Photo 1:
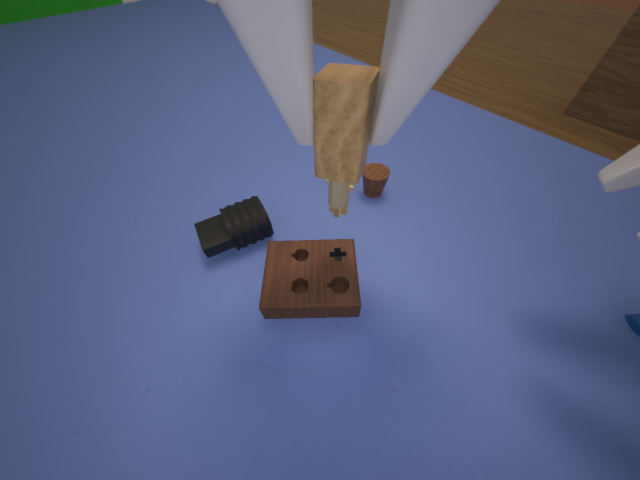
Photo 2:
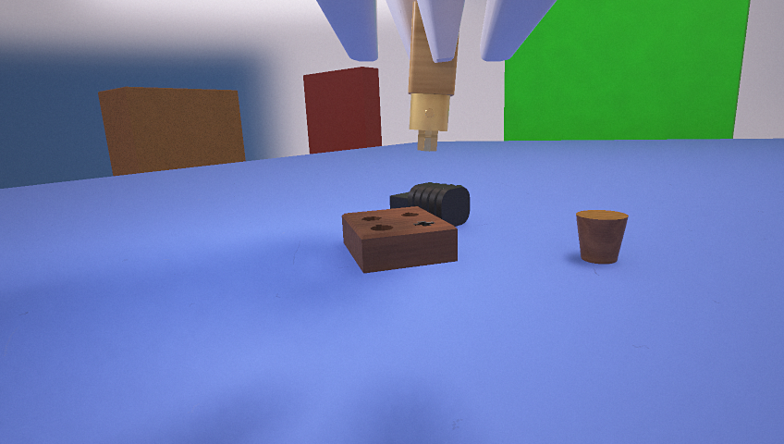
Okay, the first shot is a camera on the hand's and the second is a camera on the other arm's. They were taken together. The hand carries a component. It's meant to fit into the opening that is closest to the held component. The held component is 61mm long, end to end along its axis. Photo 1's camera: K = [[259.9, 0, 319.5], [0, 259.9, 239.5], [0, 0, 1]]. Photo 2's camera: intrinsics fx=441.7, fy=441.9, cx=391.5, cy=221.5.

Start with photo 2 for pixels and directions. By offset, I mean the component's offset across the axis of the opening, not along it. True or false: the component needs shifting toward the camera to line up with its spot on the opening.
True
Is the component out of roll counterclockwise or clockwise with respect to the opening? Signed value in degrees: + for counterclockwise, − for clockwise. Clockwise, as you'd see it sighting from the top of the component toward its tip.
-18.7
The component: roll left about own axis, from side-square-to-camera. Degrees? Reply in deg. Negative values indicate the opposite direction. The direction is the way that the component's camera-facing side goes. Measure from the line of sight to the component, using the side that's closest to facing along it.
-1.4
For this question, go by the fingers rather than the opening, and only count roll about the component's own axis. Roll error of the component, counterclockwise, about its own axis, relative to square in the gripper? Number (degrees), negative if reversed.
-18.3
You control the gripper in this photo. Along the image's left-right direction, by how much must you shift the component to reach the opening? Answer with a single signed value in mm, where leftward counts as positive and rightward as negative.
+2.1 mm
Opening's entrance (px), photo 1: (337, 253)
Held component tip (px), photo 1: (338, 211)
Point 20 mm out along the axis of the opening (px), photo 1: (338, 232)
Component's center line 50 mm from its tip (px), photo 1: (345, 107)
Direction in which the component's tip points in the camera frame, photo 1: [0.00, 0.67, 0.74]
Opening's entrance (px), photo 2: (424, 223)
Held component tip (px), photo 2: (426, 150)
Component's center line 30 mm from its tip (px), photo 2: (431, 82)
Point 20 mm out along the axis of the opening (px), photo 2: (423, 181)
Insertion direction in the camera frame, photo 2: [0.04, 0.97, 0.22]
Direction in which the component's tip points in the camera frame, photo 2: [-0.05, 0.97, 0.23]
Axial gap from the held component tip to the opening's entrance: 34.1 mm
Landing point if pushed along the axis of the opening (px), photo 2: (428, 222)
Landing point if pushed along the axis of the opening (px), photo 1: (337, 250)
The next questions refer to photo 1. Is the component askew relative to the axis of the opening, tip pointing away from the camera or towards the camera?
Towards
